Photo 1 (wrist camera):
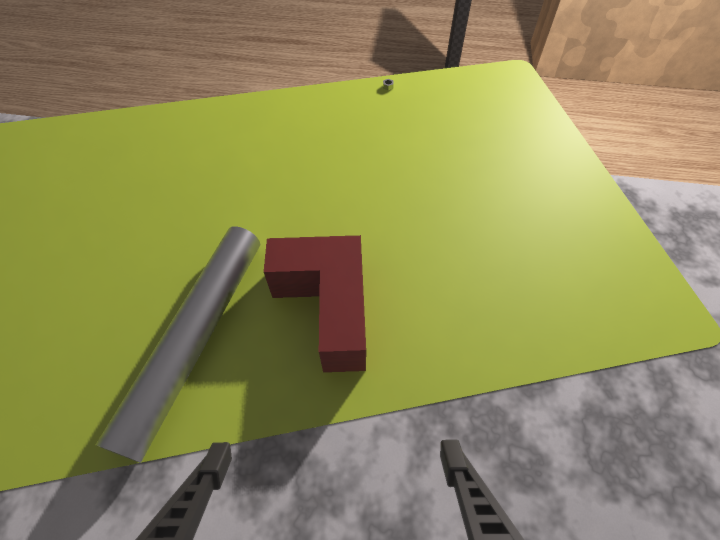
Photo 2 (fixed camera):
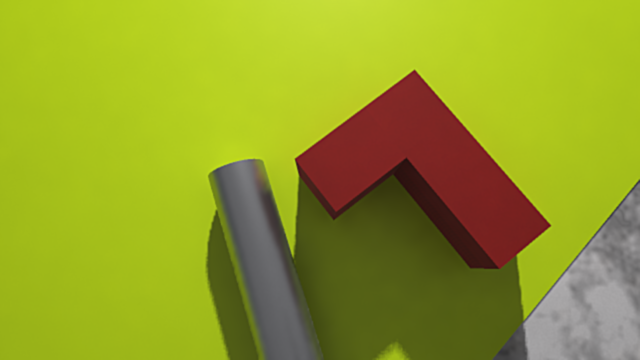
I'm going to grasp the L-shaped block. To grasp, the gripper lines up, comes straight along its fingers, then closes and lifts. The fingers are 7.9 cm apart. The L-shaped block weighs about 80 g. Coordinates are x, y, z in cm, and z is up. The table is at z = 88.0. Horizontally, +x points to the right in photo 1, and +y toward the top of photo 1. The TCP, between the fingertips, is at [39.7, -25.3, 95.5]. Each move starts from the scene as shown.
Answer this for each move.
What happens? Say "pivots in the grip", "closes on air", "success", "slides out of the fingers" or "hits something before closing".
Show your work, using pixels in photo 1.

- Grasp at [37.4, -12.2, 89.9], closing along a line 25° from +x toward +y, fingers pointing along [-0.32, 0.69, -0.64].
Open fingertips: [252, 275] and [366, 233]
Their height above the table: 1.9 cm
Way in: clear.
The fingers overlap it by 2.2 cm from their tips.
Width at the pads: 6.3 cm
Once gripped, the pads press on it head-on.
Weight: about 80 g
Center of mass: [327, 291]
The pads can hold that.
Answer: success

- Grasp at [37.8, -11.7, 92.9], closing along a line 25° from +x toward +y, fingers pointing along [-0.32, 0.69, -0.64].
Open fingertips: [248, 239] and [371, 196]
Their height above the table: 4.9 cm
Way in: clear.
Between the pads: nothing. They close 2.0 cm to the side of it.
Answer: closes on air

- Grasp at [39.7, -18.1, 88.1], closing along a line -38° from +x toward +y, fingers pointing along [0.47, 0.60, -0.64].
Open fingertips: [298, 314] and [399, 388]
Their height above the table: 0.1 cm
Way in: a finger hits the table at [291, 319].
Answer: hits something before closing
